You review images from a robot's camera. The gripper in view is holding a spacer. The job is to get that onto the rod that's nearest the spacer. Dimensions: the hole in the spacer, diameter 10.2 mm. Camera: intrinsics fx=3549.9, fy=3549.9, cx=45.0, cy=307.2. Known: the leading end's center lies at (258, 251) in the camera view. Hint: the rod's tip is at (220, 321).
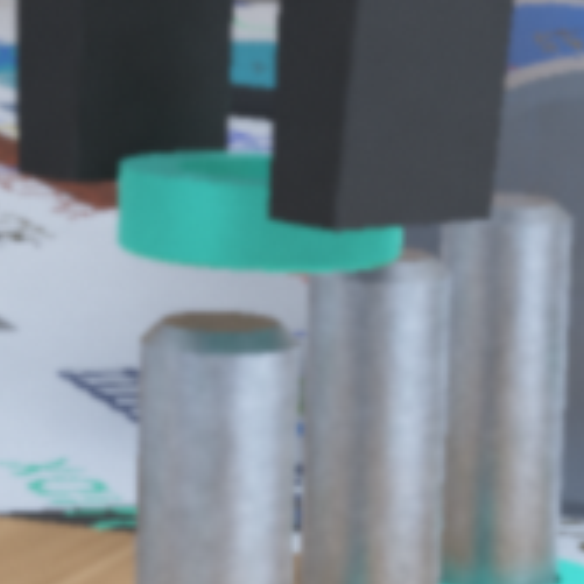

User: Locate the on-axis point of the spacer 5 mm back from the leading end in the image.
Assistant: (262, 169)
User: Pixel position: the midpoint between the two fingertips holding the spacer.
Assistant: (246, 195)
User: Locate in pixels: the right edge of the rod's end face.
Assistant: (280, 322)
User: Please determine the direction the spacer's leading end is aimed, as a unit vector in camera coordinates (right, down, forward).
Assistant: [-0.04, 0.99, 0.16]
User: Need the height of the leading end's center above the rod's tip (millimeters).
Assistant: 4 mm
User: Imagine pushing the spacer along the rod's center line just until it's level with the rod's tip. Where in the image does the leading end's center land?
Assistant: (256, 316)
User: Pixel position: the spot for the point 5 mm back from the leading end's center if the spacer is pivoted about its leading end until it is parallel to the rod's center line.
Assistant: (260, 169)
